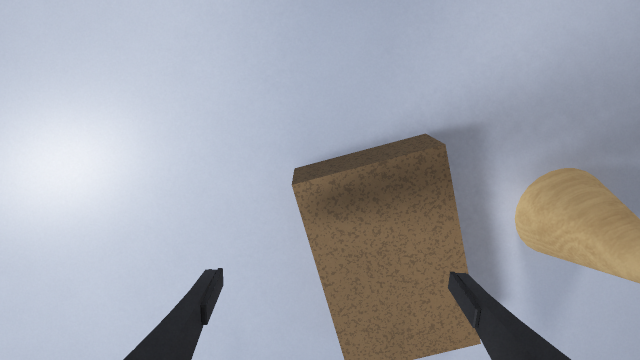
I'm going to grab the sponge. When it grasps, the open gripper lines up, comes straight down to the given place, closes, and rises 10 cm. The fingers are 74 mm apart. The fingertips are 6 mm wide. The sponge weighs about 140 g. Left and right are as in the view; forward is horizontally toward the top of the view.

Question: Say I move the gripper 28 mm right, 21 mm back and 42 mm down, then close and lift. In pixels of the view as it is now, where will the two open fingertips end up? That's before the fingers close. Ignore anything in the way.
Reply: (310, 269) and (472, 271)

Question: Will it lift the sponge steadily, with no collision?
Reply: Yes

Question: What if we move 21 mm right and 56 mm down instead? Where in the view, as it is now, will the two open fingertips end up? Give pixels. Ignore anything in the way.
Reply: (295, 213) and (451, 216)

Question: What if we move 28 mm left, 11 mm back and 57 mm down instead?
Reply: (192, 234) and (347, 237)

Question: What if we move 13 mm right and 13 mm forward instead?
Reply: (261, 238) and (491, 242)

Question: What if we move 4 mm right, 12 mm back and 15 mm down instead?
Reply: (244, 285) and (441, 287)

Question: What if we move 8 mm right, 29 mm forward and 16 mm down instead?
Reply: (251, 176) and (464, 180)
